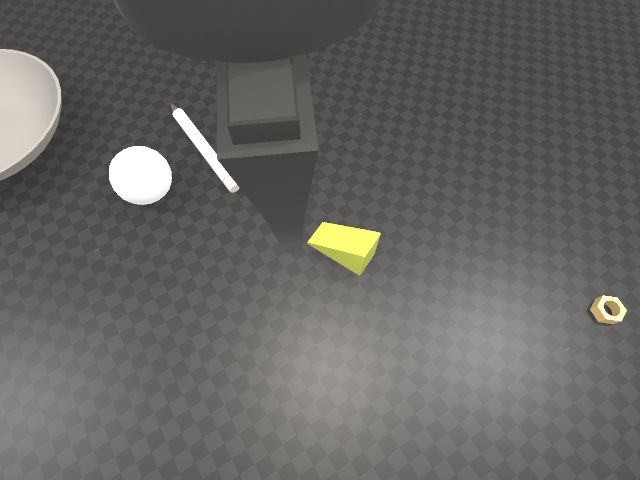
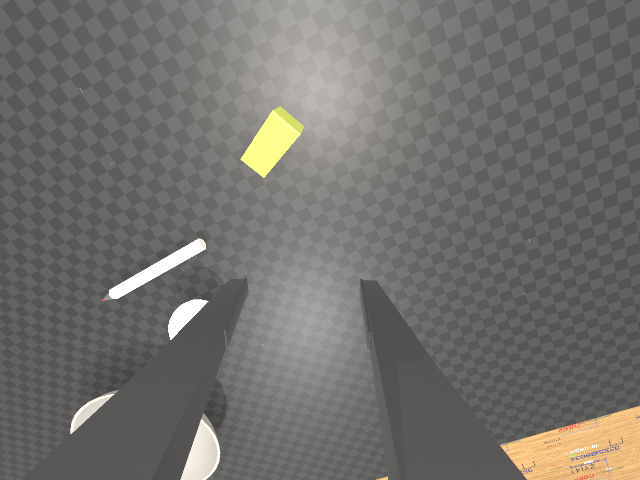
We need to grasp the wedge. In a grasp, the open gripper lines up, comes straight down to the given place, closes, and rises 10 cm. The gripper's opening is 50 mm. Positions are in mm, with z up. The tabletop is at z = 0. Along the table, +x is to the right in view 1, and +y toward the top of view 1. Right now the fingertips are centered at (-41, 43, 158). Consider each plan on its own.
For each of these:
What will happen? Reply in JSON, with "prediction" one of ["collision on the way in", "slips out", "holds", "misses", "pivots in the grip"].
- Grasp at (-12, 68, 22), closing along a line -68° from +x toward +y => {"prediction": "slips out"}
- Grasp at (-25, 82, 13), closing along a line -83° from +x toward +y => {"prediction": "slips out"}
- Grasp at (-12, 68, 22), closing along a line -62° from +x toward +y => {"prediction": "slips out"}
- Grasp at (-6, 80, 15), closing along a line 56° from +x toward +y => {"prediction": "holds"}
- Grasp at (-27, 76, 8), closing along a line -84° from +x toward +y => {"prediction": "slips out"}
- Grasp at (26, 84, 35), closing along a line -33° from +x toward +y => {"prediction": "misses"}
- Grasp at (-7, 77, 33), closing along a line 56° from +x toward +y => {"prediction": "misses"}
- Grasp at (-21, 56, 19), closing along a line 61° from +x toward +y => {"prediction": "collision on the way in"}
